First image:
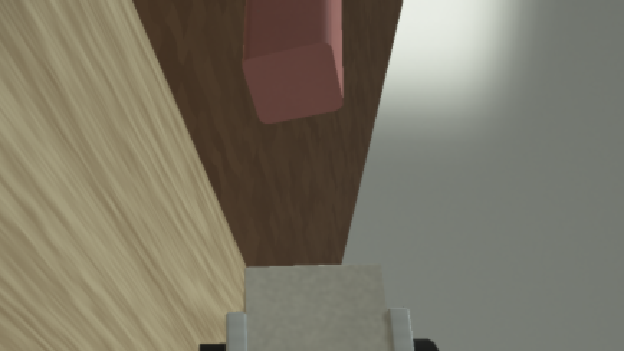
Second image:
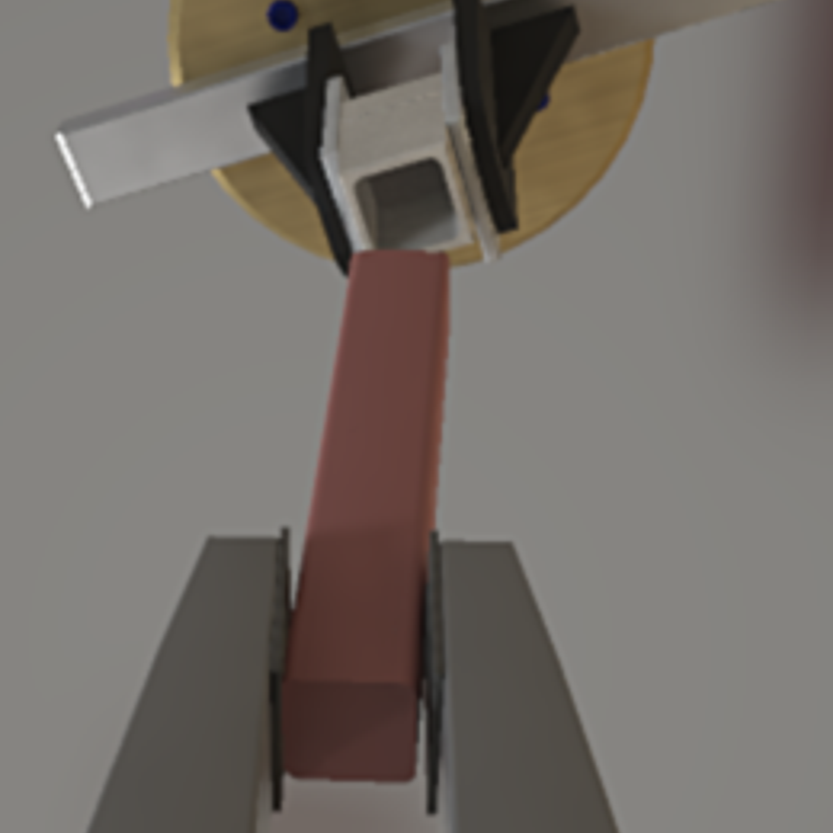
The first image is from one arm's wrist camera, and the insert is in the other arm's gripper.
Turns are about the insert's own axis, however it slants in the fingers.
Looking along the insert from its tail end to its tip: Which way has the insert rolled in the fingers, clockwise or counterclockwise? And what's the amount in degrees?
counterclockwise, 3°

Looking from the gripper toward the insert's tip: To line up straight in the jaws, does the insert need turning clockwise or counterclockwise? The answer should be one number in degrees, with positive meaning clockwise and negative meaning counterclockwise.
3
